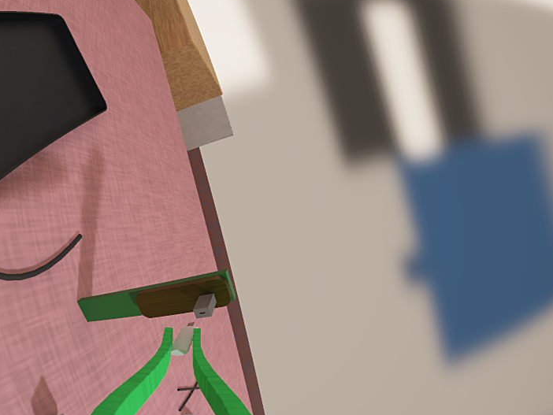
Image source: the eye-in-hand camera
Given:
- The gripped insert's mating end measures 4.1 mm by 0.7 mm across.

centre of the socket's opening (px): (202,313)
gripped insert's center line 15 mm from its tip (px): (185,337)
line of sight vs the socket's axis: 36°
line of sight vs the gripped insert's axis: 39°
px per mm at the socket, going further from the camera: 1.2
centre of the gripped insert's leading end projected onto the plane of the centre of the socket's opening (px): (198,307)
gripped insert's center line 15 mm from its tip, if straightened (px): (185,337)
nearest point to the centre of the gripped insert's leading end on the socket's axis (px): (196,328)

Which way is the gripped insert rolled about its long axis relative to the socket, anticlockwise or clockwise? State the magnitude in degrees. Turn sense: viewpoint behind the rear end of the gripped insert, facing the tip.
Unclear from this view: probably between 38° clockwise and 10° anticlockwise. I'd look again from closer, or from another side.

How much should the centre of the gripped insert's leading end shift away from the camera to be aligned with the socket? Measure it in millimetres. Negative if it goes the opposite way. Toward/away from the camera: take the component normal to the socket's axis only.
+2.9

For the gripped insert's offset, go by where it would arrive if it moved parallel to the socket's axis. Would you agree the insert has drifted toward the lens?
Yes
